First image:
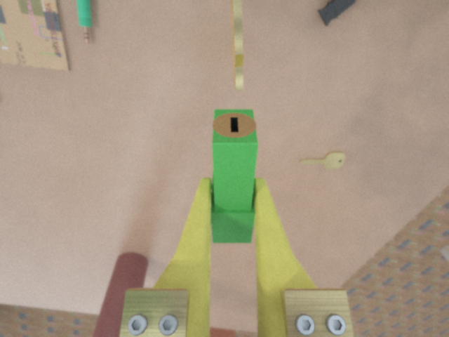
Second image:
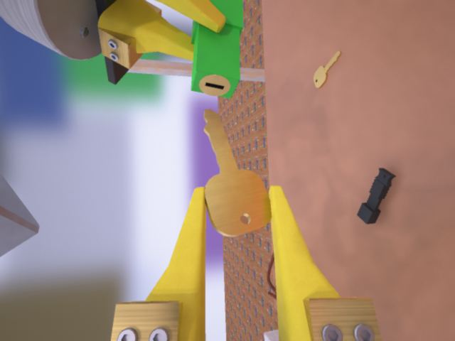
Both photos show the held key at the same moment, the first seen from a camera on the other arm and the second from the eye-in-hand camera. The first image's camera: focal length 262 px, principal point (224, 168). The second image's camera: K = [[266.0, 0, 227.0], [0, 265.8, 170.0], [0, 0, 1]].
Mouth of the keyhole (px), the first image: (234, 124)
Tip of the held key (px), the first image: (238, 89)
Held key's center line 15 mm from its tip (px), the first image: (236, 28)
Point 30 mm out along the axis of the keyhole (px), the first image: (237, 20)
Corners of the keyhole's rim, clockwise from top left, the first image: (230, 117), (237, 117), (238, 132), (230, 132)
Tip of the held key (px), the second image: (207, 110)
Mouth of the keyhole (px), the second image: (214, 85)
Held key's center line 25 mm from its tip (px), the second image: (224, 161)
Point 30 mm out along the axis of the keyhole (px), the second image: (212, 144)
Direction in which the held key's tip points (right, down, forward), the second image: [-0.30, -0.89, 0.35]
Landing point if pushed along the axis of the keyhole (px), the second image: (208, 85)
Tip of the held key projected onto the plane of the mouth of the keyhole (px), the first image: (237, 129)

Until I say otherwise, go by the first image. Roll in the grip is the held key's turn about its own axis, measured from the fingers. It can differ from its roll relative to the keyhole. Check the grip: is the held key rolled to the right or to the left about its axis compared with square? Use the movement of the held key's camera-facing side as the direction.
Left

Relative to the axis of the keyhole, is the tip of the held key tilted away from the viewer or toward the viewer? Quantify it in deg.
18° toward

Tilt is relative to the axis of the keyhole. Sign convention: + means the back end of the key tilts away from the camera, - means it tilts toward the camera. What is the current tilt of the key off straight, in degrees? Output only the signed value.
+18

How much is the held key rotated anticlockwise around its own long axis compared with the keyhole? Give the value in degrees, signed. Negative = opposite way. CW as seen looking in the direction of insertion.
4

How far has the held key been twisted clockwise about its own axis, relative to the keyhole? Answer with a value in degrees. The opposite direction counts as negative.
-4

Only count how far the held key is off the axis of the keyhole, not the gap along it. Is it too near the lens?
Yes

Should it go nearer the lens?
No

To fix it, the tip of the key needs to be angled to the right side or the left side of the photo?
It needs to be angled to the left side.

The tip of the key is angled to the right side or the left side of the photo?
It is angled to the right side.

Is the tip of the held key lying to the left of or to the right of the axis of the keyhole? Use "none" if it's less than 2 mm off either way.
none
